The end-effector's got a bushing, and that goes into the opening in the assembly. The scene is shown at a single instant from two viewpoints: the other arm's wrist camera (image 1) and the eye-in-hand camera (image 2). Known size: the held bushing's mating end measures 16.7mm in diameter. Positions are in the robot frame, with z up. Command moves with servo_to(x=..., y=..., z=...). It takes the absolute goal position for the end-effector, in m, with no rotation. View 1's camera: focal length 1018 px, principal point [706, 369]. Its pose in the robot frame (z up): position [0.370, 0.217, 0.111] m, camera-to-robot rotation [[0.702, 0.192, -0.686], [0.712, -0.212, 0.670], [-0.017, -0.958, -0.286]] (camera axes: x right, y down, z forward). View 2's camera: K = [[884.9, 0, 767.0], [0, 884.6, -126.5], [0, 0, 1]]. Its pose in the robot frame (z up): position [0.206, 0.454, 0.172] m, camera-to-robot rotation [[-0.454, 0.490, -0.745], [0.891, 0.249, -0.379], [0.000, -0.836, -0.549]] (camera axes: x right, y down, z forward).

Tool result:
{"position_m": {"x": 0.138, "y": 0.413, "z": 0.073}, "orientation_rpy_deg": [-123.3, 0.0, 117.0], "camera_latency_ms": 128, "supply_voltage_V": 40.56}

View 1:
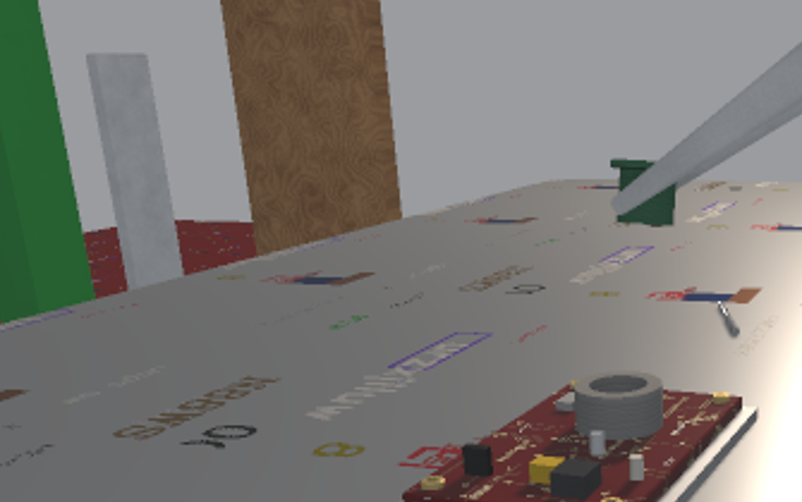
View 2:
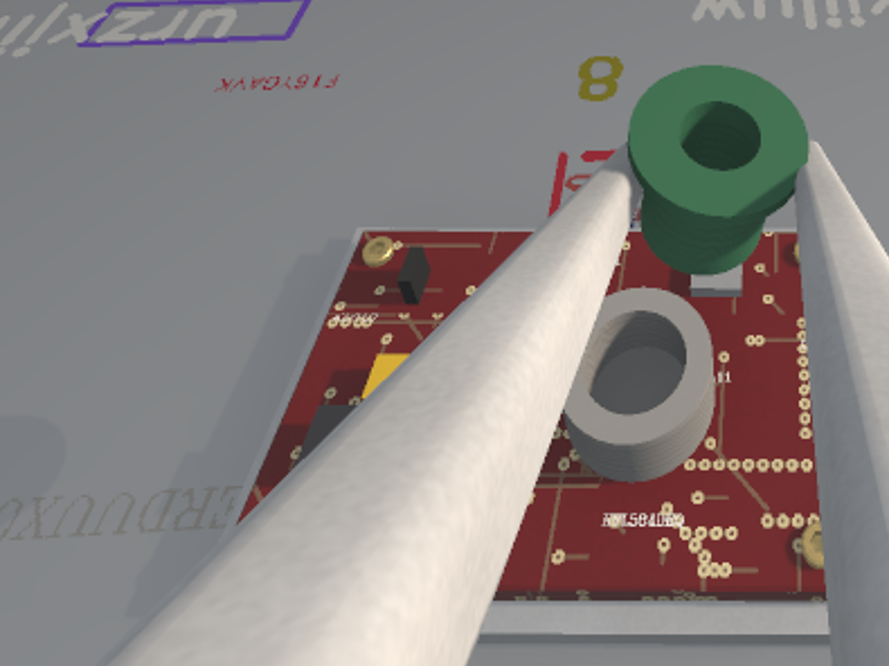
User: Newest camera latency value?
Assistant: 128 ms
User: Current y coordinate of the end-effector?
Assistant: 0.413 m
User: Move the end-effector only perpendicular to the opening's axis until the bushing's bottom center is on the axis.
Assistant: servo_to(x=0.140, y=0.399, z=0.073)
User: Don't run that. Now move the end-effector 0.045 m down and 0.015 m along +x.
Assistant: servo_to(x=0.153, y=0.413, z=0.028)
